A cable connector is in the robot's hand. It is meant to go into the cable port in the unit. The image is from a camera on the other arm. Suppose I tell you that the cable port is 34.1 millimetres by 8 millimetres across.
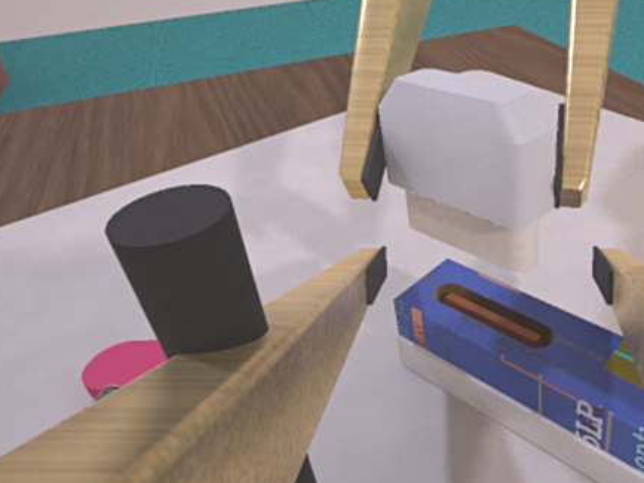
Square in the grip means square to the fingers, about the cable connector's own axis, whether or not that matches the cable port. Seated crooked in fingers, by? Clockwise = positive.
+31.2°
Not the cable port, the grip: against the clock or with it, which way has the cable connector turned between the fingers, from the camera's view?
with
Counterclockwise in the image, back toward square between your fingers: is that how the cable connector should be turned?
Yes
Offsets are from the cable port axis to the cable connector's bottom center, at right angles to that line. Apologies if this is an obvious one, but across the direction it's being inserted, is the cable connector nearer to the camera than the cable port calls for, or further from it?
nearer
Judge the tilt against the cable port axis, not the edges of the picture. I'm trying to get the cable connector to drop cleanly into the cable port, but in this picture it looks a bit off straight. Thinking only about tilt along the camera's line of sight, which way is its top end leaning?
Away from the camera
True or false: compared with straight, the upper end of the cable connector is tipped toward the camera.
False
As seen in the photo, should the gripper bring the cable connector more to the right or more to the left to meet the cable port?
It should bring it more to the right.
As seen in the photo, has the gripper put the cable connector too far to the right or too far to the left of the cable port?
It has put it too far to the left.
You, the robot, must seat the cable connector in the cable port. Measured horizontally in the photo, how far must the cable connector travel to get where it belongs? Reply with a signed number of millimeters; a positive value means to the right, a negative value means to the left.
+4 mm
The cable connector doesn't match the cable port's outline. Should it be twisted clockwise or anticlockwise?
anticlockwise
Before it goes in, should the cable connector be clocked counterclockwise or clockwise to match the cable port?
counterclockwise
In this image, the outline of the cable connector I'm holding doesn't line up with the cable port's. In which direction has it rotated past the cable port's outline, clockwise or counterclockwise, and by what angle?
Clockwise, 2.3°.
